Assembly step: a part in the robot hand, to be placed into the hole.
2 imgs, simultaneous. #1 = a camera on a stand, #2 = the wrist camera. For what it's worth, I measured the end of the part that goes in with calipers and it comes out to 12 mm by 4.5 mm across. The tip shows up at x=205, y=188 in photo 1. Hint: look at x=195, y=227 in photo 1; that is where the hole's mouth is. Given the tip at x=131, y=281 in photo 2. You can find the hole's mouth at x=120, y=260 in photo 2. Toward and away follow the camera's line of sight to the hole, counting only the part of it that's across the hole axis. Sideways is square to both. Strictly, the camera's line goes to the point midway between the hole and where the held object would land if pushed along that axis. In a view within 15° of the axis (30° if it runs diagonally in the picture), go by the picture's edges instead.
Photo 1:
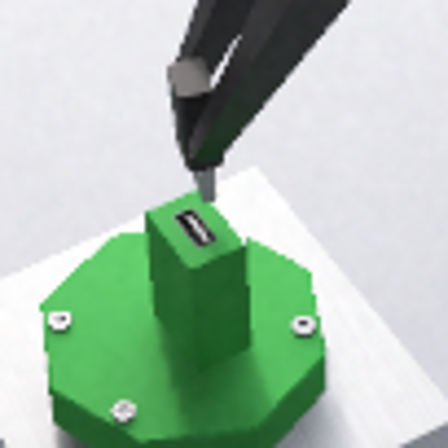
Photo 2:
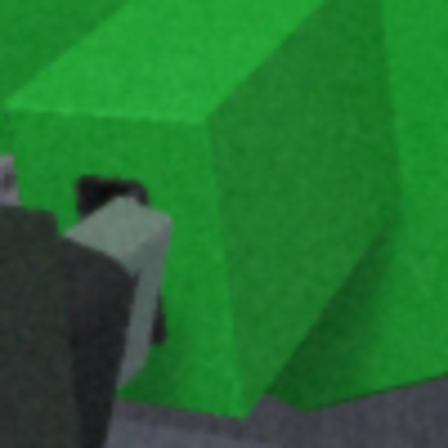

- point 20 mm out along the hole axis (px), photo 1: x=191, y=175
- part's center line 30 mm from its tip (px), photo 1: x=193, y=99
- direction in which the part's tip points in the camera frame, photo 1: [0.10, 0.78, 0.62]
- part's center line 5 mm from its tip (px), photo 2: x=101, y=304
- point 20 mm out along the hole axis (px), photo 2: x=2, y=386
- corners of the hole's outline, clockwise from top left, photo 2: x=79, y=180, x=141, y=186, x=161, y=340, x=100, y=331
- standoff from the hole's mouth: 9 mm
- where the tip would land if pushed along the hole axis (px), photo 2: x=180, y=227
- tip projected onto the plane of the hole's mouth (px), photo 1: x=207, y=211
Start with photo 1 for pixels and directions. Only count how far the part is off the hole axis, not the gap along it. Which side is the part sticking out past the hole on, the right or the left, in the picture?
right
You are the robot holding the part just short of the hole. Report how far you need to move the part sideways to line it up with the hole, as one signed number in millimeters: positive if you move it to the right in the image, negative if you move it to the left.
-3 mm
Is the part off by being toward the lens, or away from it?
Away from the lens, 5 mm.
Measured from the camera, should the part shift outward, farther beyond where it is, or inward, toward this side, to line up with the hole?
Inward
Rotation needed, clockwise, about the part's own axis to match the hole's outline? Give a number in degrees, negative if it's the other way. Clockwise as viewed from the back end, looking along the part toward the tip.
-15.8
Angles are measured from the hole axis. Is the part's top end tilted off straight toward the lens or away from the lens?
Away from the lens, 6.2 degrees.
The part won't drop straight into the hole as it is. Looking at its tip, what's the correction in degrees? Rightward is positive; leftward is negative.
-3.3°
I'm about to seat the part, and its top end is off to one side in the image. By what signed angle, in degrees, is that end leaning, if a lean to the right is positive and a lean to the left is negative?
-3.3°
